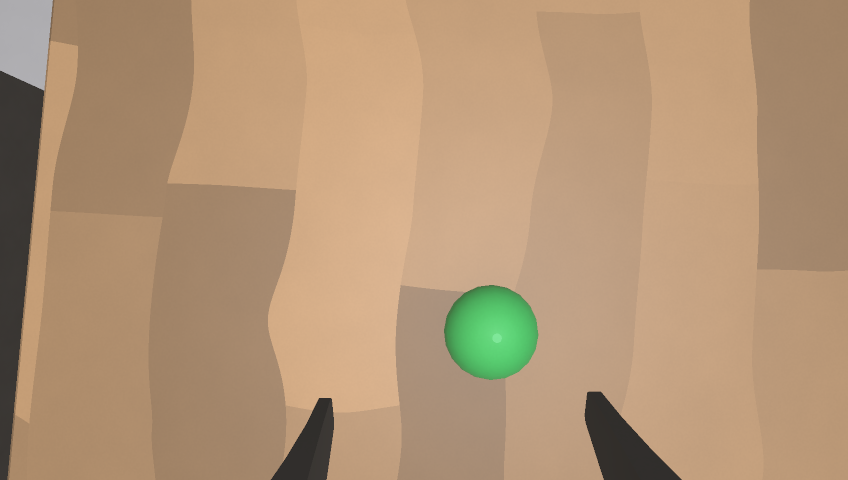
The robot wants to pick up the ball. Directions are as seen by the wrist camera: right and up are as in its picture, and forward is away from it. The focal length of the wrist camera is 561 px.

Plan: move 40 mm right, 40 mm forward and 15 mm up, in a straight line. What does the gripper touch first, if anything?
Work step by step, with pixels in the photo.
Path of the gripper's tip: (459, 407) to (567, 330)
Height above the table: 45 mm to 6 mm
After 49 mm, a finger hits the ball at (445, 333).
Answer: The ball
